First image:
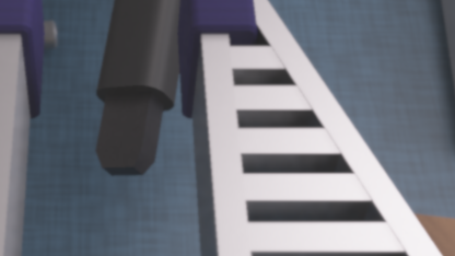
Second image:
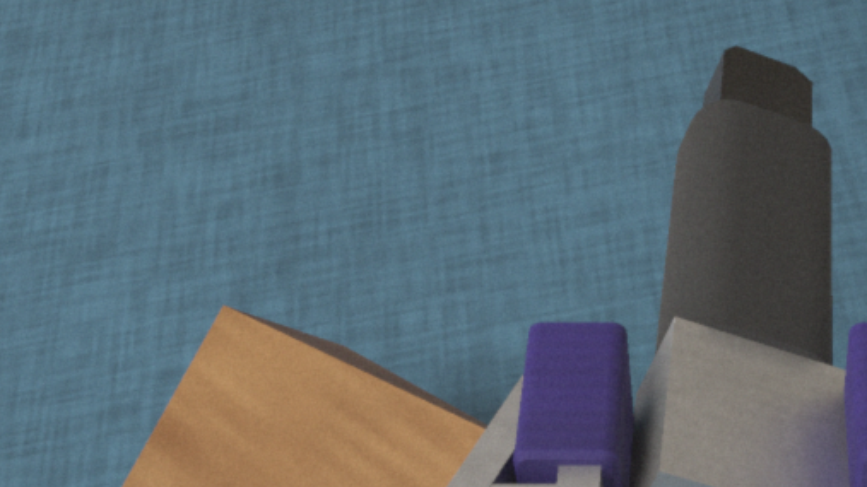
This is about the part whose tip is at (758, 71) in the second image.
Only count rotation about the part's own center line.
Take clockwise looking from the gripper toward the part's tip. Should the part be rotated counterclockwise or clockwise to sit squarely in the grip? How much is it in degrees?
counterclockwise, 22°
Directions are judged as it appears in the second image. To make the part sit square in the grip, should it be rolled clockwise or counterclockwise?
counterclockwise
